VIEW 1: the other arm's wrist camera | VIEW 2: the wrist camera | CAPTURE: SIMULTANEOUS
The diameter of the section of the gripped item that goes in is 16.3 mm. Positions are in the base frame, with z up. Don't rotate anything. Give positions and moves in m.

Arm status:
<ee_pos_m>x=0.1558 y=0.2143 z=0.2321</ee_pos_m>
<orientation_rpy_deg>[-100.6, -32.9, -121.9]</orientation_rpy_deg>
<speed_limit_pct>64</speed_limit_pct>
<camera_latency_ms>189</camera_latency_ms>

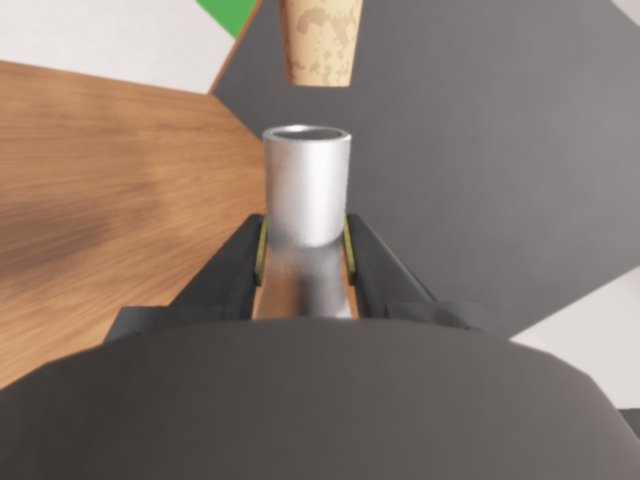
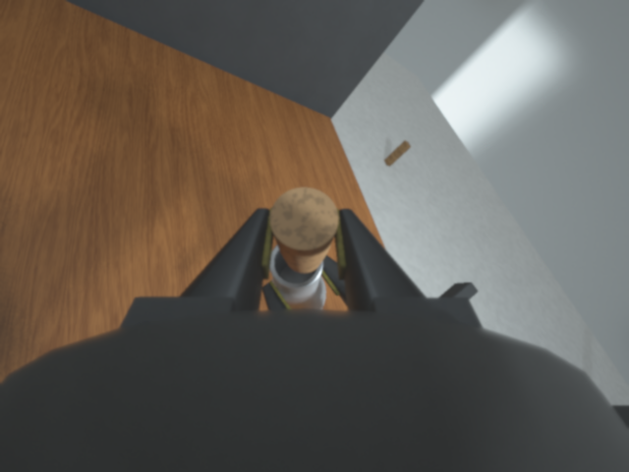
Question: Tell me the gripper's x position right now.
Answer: 0.1558
